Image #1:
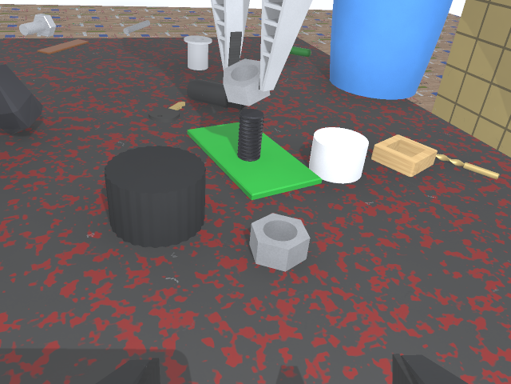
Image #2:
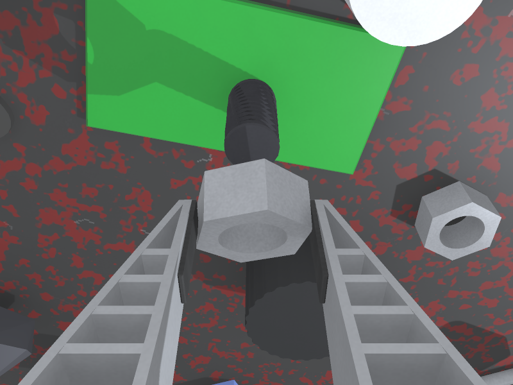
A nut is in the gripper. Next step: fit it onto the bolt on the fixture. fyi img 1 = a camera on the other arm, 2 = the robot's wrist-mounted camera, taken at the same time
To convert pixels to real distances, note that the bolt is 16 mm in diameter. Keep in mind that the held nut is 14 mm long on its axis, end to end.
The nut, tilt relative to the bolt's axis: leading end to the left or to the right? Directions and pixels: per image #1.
right
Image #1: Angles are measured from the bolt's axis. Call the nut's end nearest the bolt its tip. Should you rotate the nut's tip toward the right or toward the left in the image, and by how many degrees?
Toward the left, 14.7°
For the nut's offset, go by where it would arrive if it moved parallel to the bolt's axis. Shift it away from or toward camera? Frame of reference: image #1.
Away
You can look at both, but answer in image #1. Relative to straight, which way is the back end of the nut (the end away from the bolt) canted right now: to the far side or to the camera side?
Camera side
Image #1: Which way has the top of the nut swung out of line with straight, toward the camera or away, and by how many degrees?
Toward the camera, 17.2°
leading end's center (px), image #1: (249, 91)
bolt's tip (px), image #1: (252, 113)
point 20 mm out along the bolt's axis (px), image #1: (254, 82)
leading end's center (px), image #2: (250, 190)
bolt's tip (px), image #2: (251, 148)
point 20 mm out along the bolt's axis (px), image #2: (251, 191)
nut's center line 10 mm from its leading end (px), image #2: (252, 225)
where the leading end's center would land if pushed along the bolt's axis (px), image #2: (251, 160)
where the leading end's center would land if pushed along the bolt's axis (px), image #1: (247, 114)
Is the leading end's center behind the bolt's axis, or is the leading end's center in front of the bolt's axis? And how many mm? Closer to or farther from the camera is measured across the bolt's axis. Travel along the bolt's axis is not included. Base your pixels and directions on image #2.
3.8 mm behind
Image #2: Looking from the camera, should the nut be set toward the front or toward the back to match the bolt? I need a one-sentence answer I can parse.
It should be set toward the front.
